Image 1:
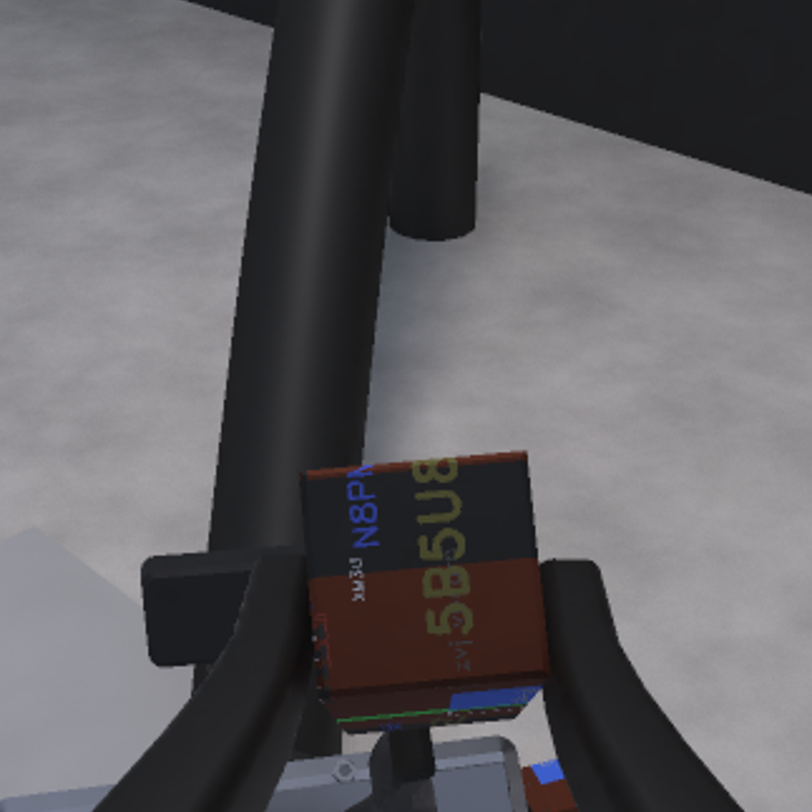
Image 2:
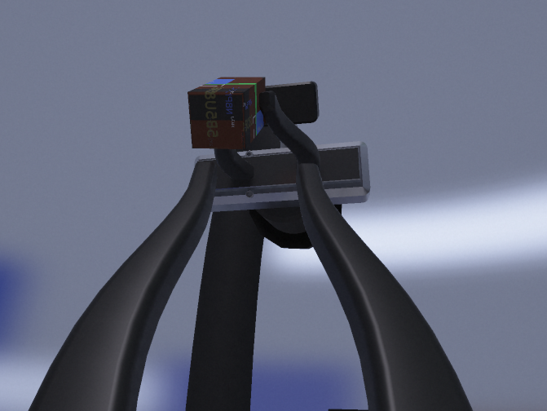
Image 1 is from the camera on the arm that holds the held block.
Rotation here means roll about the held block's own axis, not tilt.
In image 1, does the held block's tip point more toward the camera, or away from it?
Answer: Away

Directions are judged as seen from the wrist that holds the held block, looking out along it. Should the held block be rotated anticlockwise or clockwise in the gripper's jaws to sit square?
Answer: Clockwise
